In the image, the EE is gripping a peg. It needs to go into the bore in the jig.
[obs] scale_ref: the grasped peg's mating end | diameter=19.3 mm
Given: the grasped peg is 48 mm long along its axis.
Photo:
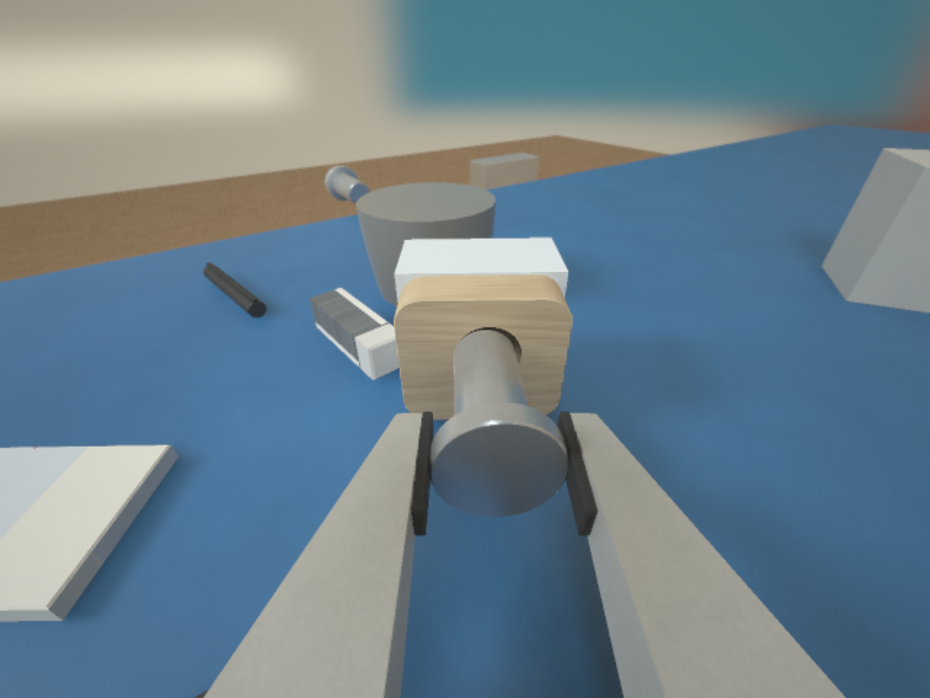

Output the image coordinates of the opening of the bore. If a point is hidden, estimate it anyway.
(488, 355)

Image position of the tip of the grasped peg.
(484, 354)

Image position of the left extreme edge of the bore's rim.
(455, 357)

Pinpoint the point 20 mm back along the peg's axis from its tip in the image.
(489, 394)

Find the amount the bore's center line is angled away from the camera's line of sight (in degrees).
36

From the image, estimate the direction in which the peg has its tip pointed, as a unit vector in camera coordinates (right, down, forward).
[-0.03, -0.54, 0.84]

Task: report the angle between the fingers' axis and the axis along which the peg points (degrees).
4

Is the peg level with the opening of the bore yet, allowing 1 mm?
Yes

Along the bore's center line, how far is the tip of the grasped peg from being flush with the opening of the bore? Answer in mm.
0.6 mm

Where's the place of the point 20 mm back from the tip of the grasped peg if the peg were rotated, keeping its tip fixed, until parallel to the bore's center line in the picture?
(487, 397)

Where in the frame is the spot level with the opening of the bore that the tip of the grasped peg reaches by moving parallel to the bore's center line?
(483, 353)

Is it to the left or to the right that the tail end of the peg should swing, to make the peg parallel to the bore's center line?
Left

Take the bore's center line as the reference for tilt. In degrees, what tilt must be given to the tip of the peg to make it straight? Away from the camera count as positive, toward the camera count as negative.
-3°

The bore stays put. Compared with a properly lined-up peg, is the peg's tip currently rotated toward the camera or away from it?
The tip is rotated 3° away from the camera.

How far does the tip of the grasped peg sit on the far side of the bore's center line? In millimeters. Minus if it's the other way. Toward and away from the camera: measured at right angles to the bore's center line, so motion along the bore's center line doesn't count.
-0.7
